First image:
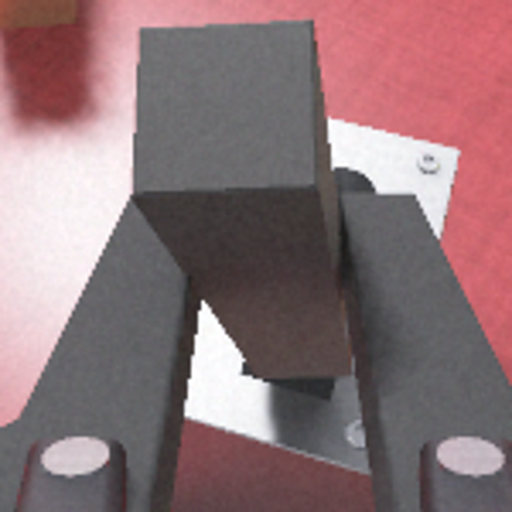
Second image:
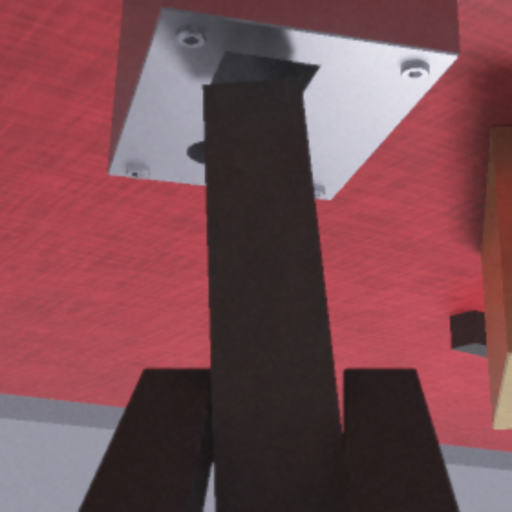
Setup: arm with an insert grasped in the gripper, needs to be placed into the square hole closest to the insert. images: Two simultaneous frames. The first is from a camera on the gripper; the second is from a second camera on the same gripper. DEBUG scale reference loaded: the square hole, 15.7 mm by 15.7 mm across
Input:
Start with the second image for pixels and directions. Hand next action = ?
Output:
Tilt the insert's rear end 4° left and 17° away from the camera, pivoting on its tip. Twist it 17° clockwise, as seen from its rear end. Shift the insert 1 mm right. Then push it straight in.
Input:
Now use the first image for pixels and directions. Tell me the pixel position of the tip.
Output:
[304, 329]
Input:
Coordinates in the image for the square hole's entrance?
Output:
[297, 344]
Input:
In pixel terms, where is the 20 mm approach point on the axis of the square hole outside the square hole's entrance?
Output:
[299, 285]
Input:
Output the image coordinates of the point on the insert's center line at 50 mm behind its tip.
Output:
[277, 253]
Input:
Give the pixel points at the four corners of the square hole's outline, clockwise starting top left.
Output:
[267, 292], [353, 316], [330, 401], [239, 374]
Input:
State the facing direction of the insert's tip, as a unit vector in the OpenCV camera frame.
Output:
[0.09, 0.46, 0.88]
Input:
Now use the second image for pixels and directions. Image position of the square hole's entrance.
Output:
[261, 80]
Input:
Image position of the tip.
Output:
[254, 112]
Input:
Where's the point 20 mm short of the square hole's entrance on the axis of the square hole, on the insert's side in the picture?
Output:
[258, 194]
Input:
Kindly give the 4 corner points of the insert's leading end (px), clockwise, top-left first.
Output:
[202, 83], [301, 75], [303, 140], [211, 147]
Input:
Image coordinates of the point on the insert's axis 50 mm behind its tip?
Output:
[275, 395]
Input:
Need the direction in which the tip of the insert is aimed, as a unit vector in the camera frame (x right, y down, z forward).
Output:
[-0.09, -0.75, 0.66]
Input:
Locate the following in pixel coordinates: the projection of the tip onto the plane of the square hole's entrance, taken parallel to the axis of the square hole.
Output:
[255, 79]
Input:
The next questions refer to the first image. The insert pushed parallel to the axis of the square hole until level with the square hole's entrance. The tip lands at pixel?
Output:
[303, 345]
